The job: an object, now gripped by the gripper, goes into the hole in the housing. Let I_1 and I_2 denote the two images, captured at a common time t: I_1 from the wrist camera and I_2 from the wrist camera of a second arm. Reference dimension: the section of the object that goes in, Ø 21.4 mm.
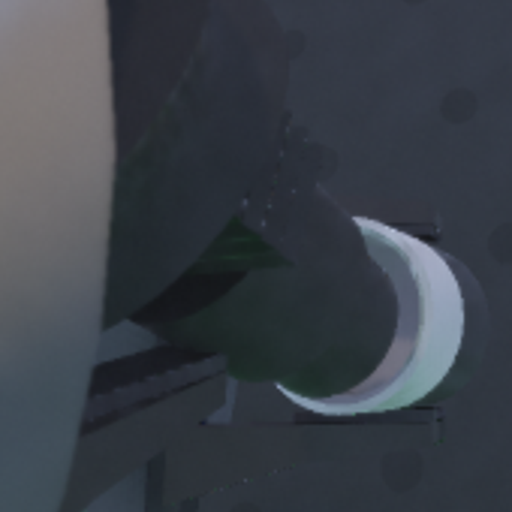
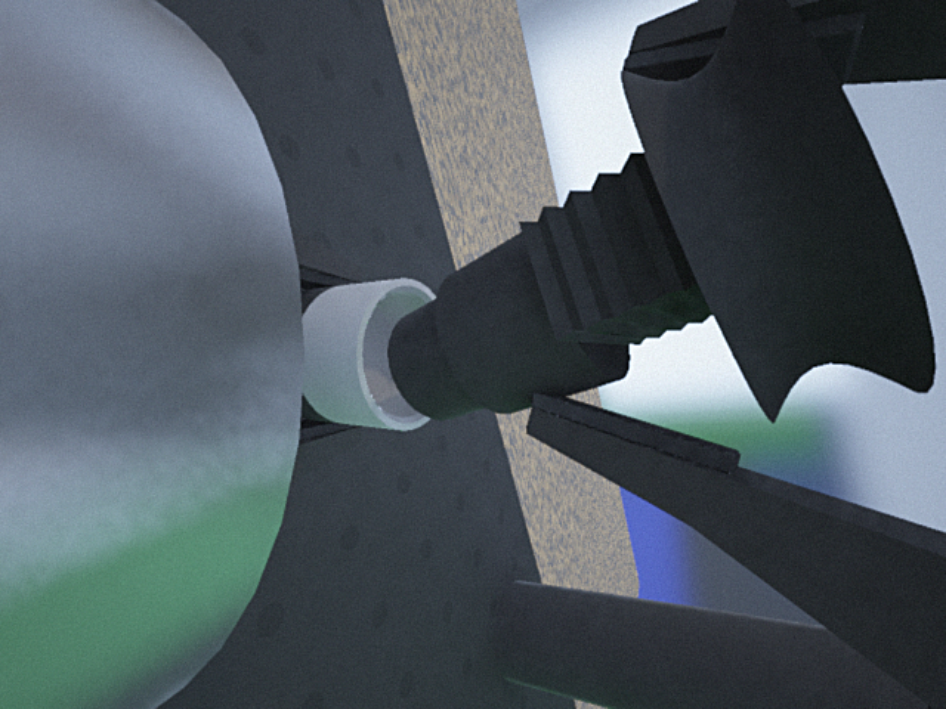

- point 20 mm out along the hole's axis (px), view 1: (276, 302)
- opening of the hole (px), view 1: (340, 312)
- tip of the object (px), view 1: (335, 327)
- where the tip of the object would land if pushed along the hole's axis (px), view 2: (414, 366)
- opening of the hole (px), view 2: (412, 354)

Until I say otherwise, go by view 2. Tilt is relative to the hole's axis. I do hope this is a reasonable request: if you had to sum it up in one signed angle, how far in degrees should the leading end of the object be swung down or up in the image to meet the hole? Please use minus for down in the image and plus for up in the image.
+19°
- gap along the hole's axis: 4 mm
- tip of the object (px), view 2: (429, 366)
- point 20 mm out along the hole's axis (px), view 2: (506, 354)

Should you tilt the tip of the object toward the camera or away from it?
toward
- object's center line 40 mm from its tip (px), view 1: (152, 188)
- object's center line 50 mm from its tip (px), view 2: (716, 240)
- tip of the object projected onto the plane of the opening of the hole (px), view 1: (345, 328)

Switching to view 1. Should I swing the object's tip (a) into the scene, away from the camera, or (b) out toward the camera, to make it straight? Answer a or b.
a
